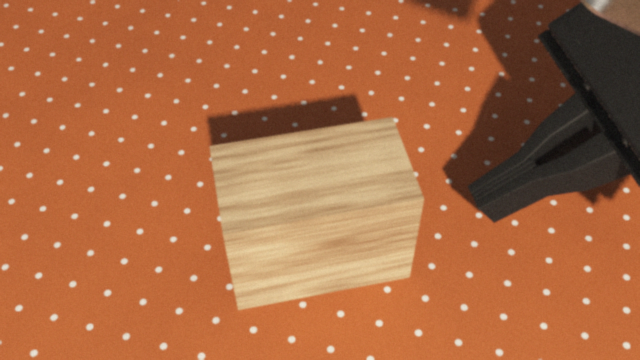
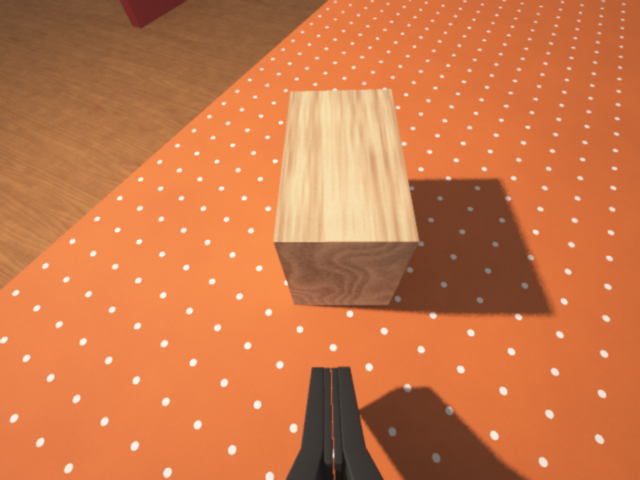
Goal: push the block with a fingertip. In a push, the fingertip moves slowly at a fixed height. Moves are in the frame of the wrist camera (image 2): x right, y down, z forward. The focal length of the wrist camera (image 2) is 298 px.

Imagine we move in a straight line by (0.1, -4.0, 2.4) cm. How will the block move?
It slides along with almost no turn.
